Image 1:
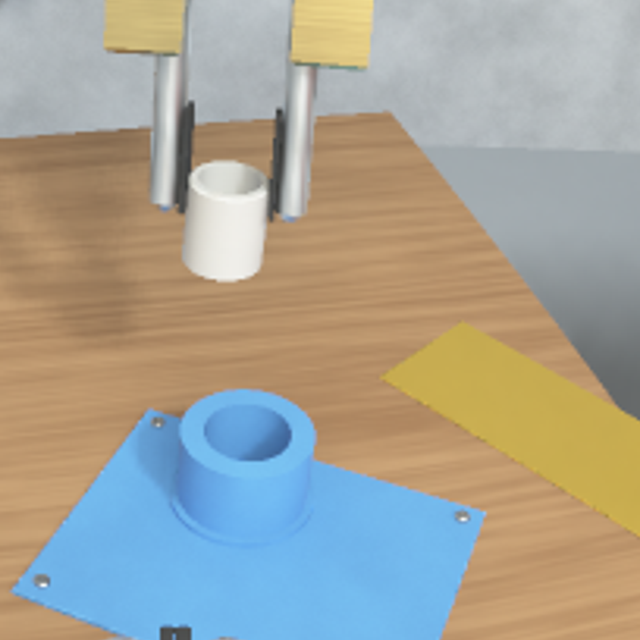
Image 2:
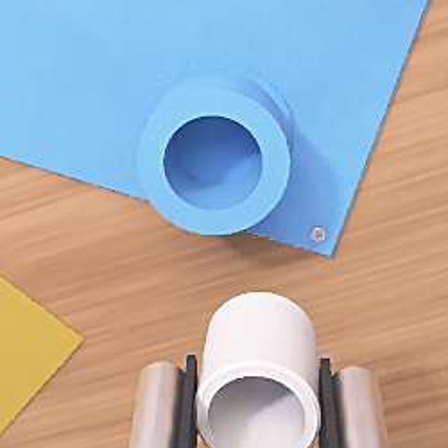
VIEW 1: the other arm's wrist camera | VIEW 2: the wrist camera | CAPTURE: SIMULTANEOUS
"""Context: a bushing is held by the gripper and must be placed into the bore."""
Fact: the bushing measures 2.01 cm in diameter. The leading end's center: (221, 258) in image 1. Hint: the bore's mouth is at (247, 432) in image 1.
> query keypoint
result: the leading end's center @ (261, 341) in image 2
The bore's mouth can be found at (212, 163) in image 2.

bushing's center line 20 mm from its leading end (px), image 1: (229, 188)
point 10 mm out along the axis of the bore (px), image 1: (250, 401)
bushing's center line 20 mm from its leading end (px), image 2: (257, 408)
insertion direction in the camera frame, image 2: [0.07, -0.27, 0.96]
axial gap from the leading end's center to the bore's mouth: 36.3 mm
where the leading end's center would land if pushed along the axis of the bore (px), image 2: (259, 258)
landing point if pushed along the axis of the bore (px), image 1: (214, 373)

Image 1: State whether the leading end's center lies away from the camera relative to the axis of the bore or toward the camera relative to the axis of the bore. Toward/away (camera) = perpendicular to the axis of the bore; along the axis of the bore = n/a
away

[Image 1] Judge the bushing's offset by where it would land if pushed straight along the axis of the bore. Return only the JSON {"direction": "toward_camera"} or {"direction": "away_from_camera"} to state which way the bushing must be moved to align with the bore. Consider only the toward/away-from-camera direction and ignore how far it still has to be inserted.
{"direction": "toward_camera"}

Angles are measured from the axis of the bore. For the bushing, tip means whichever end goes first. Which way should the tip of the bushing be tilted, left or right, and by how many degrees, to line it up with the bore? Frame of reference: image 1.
Right, 2 degrees

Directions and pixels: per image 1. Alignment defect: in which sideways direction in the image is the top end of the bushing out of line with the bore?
Right

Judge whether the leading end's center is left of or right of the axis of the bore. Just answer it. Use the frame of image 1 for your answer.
left

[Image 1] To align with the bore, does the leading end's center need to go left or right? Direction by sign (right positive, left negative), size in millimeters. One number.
9.9

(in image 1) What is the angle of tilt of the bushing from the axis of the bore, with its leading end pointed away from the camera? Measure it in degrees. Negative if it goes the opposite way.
-1

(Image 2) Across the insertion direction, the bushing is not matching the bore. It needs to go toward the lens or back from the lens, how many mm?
Toward the lens, 22.1 mm.

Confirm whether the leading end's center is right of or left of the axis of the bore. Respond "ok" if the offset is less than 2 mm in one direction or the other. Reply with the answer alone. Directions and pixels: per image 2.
right

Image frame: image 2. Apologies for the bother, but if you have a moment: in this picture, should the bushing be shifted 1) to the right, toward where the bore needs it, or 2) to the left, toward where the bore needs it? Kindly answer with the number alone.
2
